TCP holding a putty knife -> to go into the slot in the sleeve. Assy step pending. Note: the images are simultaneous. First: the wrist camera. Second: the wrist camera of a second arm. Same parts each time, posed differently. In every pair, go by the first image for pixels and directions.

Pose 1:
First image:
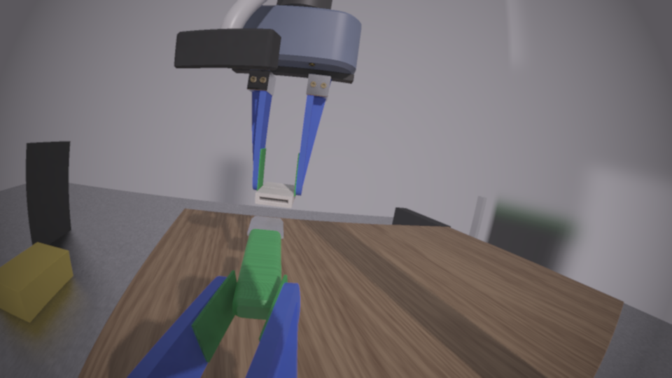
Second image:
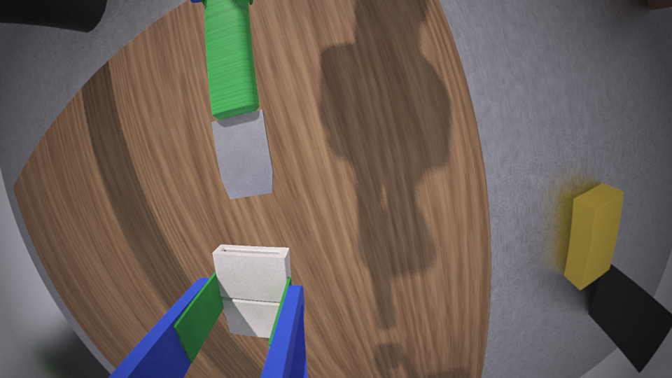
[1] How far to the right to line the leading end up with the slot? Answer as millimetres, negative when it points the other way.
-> 0.7
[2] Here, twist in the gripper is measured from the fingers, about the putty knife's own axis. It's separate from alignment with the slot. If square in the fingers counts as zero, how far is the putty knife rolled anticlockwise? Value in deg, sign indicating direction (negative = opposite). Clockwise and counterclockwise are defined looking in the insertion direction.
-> -9
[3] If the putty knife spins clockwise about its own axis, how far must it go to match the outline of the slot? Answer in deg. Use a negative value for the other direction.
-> -1
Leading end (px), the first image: (267, 217)
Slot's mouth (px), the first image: (273, 200)

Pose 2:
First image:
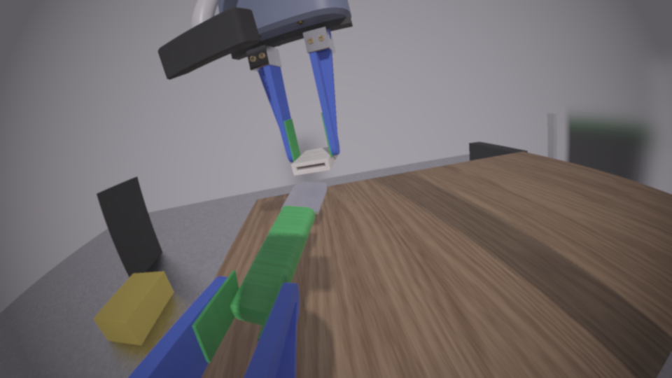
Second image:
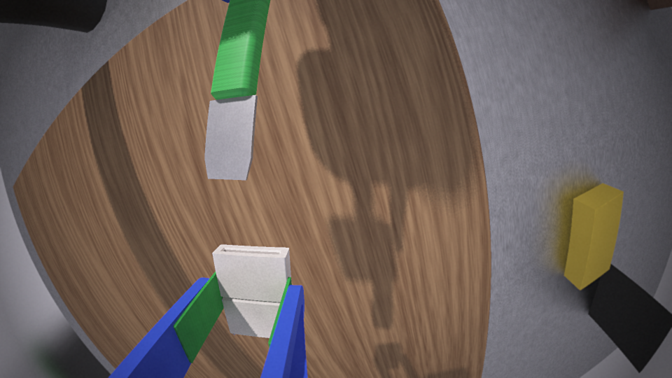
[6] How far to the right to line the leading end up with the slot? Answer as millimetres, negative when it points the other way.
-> -8.9
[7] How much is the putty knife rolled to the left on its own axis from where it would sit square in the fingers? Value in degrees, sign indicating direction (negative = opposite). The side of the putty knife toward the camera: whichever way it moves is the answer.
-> 2
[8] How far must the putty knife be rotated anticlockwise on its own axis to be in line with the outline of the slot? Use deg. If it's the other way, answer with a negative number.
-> 11
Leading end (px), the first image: (313, 182)
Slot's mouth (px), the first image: (310, 167)
